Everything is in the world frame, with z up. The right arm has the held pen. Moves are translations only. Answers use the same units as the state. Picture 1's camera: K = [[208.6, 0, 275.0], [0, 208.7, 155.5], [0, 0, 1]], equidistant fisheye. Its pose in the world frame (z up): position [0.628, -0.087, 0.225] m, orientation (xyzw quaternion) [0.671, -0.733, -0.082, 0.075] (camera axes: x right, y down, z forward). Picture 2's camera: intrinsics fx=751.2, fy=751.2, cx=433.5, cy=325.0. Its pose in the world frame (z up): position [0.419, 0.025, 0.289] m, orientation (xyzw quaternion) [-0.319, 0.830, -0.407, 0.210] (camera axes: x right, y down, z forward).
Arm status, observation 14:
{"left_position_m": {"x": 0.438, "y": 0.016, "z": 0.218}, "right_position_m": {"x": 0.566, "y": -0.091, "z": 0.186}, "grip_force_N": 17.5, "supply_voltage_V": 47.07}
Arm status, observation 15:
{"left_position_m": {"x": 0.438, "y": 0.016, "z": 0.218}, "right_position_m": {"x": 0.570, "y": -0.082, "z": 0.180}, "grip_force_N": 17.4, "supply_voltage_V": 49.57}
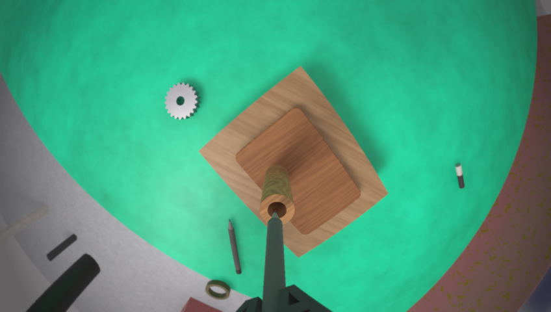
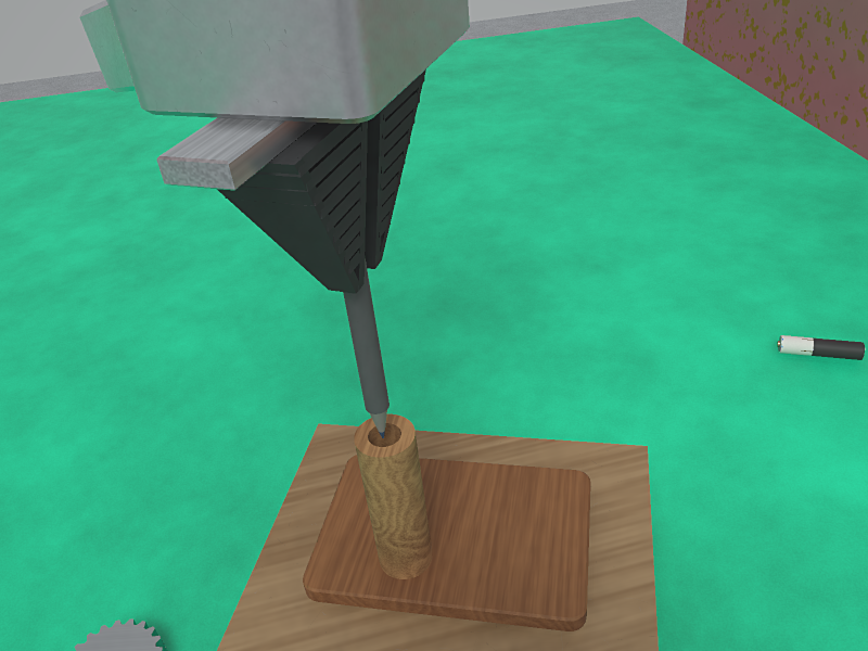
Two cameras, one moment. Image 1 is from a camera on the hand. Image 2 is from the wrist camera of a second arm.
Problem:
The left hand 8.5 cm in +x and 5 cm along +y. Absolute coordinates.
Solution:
{"x": 0.523, "y": 0.066, "z": 0.218}

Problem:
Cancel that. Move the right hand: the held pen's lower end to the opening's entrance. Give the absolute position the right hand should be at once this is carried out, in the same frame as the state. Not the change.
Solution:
{"x": 0.571, "y": -0.083, "z": 0.180}
